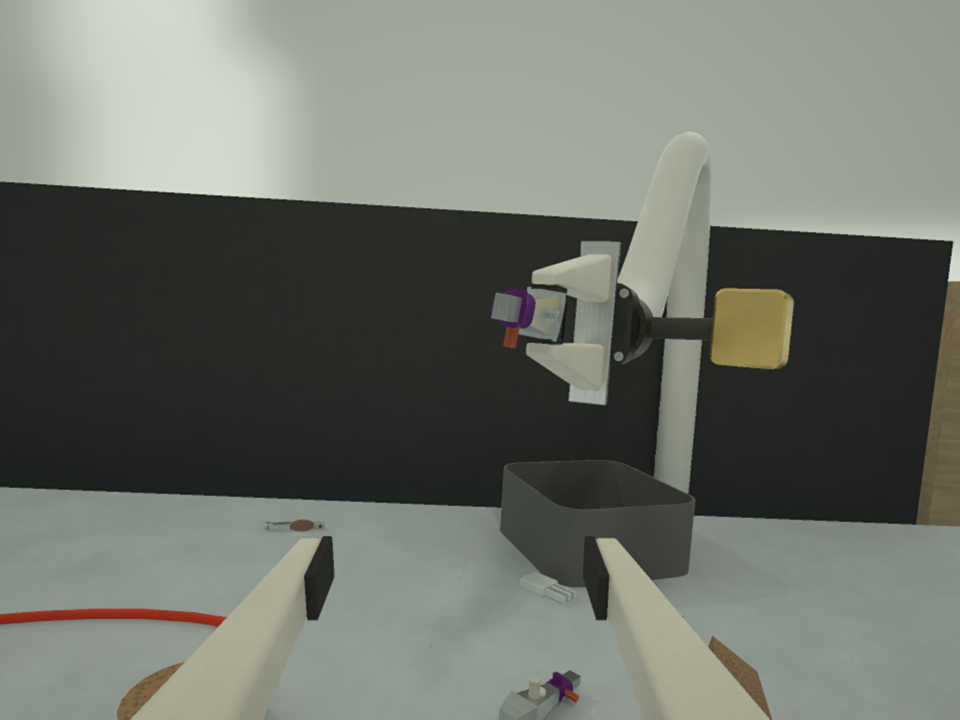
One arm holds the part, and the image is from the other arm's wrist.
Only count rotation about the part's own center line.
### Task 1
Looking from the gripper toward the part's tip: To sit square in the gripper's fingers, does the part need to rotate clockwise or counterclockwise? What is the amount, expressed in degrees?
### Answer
7° clockwise
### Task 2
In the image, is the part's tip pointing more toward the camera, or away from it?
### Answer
Toward
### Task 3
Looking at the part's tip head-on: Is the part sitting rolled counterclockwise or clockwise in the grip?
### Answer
Clockwise
